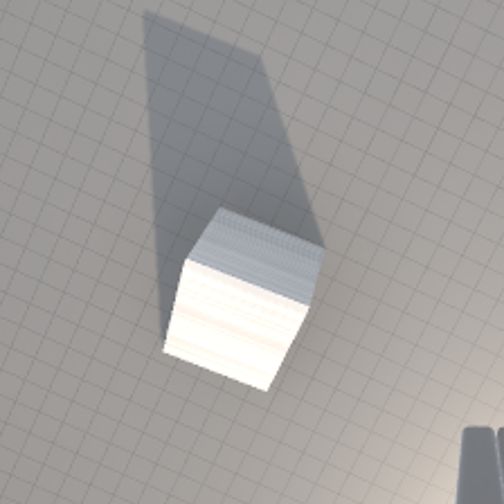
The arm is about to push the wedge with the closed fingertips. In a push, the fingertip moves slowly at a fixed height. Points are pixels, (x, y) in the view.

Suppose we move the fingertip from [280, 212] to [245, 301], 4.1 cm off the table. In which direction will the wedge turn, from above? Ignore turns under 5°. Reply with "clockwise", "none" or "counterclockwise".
none

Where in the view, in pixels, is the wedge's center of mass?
[244, 297]

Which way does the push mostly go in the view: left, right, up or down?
down
